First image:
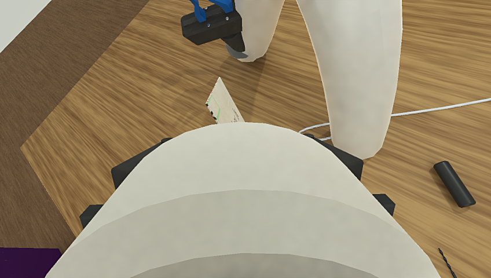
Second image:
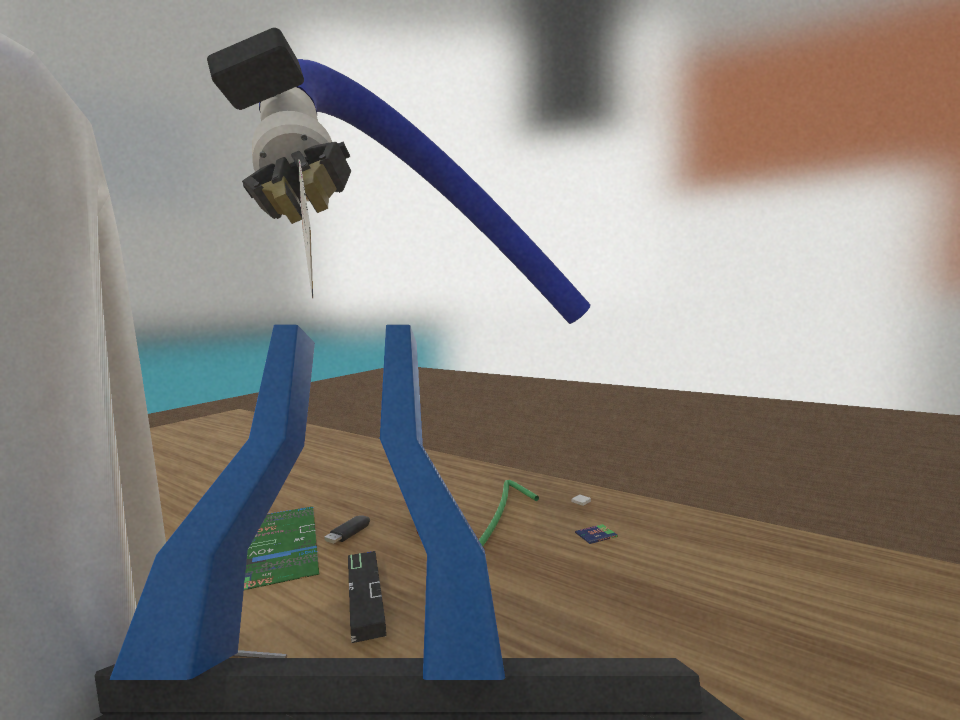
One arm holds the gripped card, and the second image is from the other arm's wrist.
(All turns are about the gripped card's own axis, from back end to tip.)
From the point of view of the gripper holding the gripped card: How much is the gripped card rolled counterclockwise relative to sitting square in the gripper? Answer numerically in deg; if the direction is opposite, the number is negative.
27

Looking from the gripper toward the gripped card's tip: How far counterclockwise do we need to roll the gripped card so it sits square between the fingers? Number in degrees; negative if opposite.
-27
